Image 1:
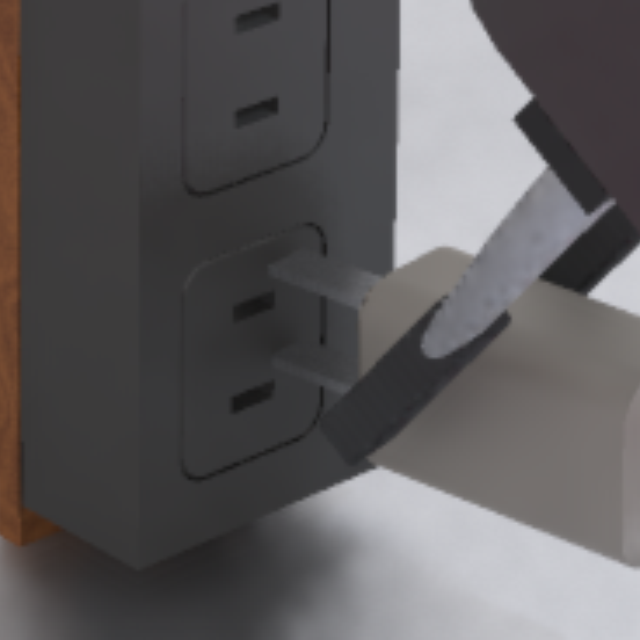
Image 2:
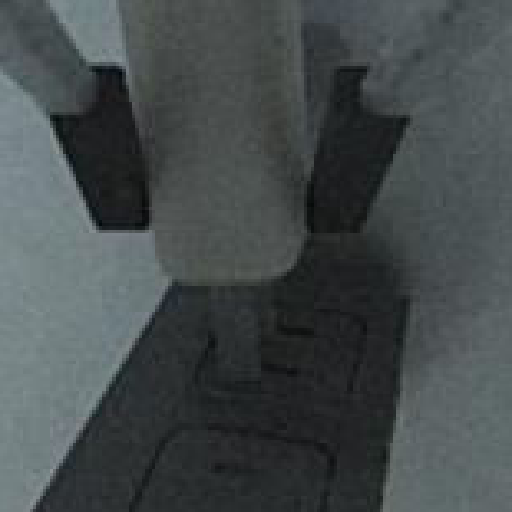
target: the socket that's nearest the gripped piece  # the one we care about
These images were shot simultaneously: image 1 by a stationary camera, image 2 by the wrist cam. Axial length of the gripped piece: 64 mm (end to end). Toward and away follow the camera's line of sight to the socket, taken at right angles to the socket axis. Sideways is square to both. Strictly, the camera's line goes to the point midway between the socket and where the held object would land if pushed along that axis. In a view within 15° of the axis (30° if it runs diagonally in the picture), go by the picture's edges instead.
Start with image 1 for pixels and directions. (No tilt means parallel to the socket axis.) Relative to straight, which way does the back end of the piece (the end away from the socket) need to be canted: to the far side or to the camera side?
Camera side
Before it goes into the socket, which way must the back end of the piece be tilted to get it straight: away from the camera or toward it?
The back end must be tilted 5° toward the camera.
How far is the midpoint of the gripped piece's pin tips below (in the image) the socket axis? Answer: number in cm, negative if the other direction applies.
-0.69
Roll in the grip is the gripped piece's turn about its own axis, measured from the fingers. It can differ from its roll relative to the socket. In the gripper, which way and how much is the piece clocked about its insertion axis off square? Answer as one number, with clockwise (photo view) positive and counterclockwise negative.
12°
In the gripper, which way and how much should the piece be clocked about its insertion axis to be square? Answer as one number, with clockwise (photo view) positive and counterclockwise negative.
-12°
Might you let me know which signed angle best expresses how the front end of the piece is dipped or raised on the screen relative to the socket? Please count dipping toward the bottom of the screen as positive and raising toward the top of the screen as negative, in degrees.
+4°
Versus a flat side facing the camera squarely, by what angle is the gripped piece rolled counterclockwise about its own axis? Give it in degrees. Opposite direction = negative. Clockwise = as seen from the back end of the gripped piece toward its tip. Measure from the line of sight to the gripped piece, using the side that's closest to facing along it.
+34
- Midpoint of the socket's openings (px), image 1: (253, 352)
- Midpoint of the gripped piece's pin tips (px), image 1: (284, 306)
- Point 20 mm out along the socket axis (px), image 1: (361, 407)
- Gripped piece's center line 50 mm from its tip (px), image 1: (597, 426)
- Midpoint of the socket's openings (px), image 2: (284, 349)
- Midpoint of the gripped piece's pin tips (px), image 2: (249, 358)
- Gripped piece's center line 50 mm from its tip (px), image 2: (216, 38)
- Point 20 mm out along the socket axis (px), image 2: (290, 238)
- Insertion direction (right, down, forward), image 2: [-0.01, 0.82, 0.58]
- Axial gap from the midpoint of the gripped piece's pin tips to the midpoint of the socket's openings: 0.05 cm
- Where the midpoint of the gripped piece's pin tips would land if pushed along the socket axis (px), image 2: (249, 361)
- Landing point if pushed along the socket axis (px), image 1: (282, 304)
